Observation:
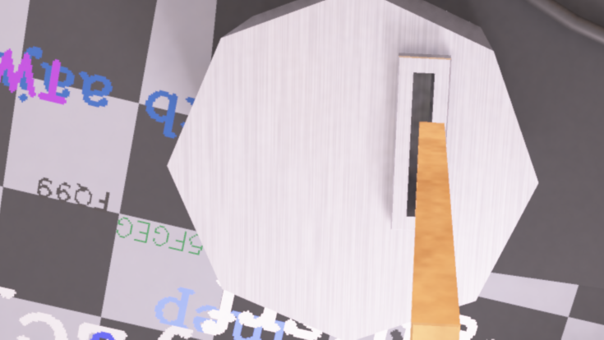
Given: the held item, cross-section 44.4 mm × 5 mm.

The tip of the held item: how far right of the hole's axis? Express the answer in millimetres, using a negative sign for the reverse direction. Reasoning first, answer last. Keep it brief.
Tip at (427, 225), hole at (420, 146)
Gap along the axis ≈ 82.2 mm
Pushed straight in, it lands at (423, 124)
Its miss has a component of 3.5 px right
Scale that way ≈ 3.29 px/mm
Offset = 3.5 / 3.29 = 1.1 mm
Final answer: +1.1
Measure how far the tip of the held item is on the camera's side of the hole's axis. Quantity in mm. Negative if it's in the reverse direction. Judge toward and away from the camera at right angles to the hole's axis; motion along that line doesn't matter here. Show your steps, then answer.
Tip at (427, 225), hole at (420, 146)
Gap along the axis ≈ 82.2 mm
Pushed straight in, it lands at (423, 124)
Its miss has a component of 21.8 px towards the camera
Scale that way ≈ 3.17 px/mm
Offset = 21.8 / 3.17 = 6.9 mm
Final answer: +6.9
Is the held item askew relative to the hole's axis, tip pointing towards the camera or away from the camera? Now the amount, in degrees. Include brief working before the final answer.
If it were straight, the held item would be seen about 22° from end-on
It's seen about 21° from end-on
Its rear end leans 22 - 21 = 1° towards the camera, so its tip points away from the camera
Final answer: away, 1 degree
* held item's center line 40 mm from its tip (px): (426, 315)
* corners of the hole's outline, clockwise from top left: (413, 72), (435, 73), (427, 217), (406, 216)
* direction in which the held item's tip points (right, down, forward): [0.02, -0.22, 0.98]
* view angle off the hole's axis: 16 degrees
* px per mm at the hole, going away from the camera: 3.1
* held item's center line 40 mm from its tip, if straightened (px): (430, 318)
